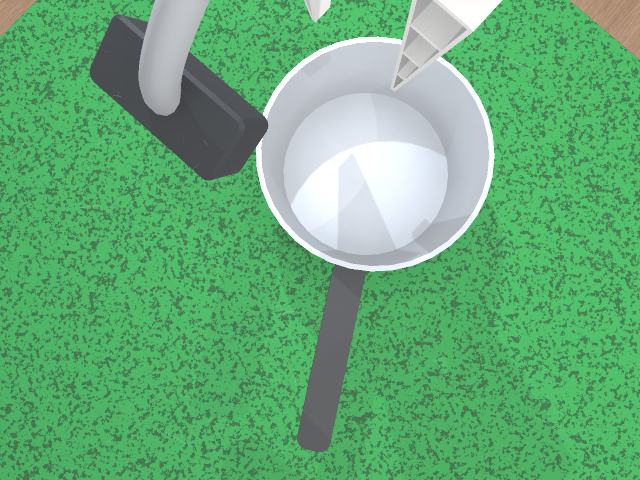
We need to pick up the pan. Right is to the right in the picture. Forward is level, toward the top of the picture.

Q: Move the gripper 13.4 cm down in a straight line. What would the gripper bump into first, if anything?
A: The pan
